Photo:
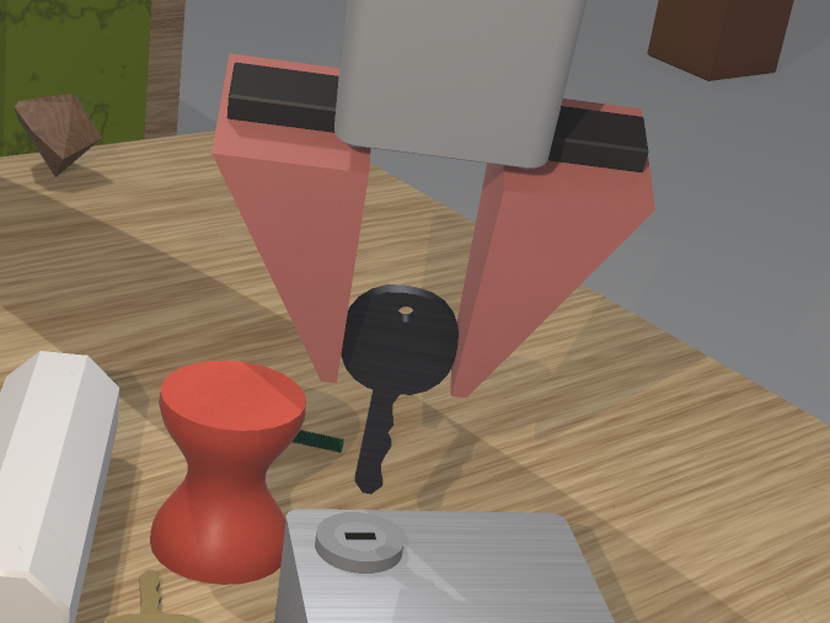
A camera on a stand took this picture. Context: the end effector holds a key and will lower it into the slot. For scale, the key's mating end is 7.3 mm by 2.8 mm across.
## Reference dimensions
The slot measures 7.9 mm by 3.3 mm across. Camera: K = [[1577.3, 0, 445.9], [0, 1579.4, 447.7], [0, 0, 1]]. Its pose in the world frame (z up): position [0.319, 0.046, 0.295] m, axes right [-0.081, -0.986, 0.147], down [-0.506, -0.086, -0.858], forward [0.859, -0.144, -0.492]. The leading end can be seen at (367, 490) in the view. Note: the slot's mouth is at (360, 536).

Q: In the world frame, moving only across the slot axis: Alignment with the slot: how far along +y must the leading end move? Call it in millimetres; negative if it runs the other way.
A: 0
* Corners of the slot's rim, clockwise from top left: (344, 532), (374, 532), (376, 540), (346, 539)

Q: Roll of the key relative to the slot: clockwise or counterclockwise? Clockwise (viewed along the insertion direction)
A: Clockwise

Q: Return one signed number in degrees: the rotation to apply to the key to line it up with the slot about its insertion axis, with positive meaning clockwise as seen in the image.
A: -9.3
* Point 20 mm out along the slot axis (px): (370, 468)

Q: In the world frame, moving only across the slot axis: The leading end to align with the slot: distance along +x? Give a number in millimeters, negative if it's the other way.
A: -1

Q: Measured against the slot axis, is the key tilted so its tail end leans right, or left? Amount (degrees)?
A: 3.3° right

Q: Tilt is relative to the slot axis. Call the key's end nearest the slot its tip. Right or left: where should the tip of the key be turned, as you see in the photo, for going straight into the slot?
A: right
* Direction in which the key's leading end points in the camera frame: [-0.20, 0.82, 0.53]

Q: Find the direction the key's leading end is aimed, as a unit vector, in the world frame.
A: [0.05, 0.05, -1.00]
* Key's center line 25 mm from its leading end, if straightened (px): (379, 402)
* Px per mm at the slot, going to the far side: 2.2
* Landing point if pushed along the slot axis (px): (360, 534)

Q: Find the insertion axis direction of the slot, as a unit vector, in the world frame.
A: [0.00, 0.00, -1.00]

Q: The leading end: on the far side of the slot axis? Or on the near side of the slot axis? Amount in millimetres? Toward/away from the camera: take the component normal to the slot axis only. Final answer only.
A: 1 mm to the far side

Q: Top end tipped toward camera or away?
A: toward
